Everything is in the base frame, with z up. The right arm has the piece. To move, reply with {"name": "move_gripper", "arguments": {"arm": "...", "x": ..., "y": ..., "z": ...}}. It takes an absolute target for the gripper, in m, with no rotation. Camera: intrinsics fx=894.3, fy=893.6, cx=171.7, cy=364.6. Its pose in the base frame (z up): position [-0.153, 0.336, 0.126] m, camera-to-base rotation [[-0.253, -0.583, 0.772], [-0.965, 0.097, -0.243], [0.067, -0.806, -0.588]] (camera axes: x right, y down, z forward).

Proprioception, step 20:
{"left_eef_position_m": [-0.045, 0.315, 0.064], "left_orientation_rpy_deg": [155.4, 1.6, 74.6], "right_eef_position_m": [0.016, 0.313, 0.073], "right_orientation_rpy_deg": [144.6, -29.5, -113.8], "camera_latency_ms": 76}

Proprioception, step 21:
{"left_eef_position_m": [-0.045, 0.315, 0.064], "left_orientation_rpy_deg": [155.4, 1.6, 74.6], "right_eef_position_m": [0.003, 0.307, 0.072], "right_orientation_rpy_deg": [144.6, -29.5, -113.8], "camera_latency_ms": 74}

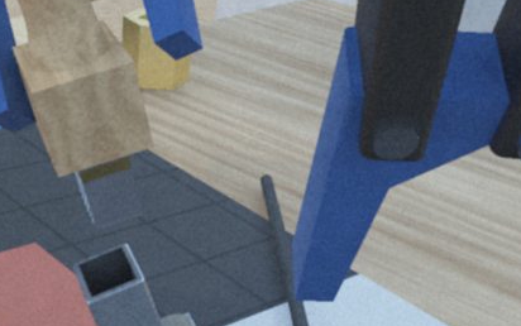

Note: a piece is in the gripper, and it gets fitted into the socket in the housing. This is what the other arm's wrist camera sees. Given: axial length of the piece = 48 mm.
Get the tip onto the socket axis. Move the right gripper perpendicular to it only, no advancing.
{"name": "move_gripper", "arguments": {"arm": "right", "x": 0.002, "y": 0.313, "z": 0.070}}
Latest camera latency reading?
74 ms
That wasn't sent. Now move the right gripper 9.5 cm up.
{"name": "move_gripper", "arguments": {"arm": "right", "x": 0.003, "y": 0.307, "z": 0.167}}
